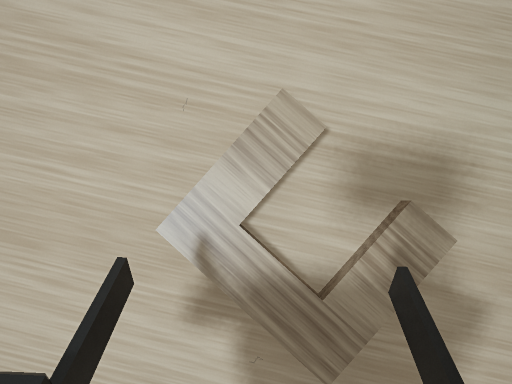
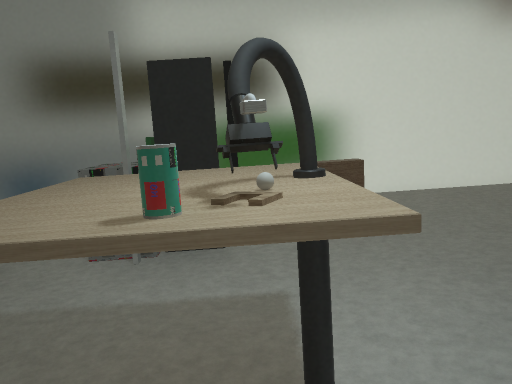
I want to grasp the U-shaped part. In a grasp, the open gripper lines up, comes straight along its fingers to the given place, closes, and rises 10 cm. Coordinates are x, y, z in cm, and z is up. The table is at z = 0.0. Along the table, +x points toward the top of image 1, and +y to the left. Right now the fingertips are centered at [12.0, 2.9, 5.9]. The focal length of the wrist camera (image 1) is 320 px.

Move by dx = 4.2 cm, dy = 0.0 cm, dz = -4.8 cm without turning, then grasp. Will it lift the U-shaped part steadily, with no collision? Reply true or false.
false

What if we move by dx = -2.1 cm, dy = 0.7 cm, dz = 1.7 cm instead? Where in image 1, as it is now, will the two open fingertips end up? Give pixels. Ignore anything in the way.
[78, 363] and [393, 375]
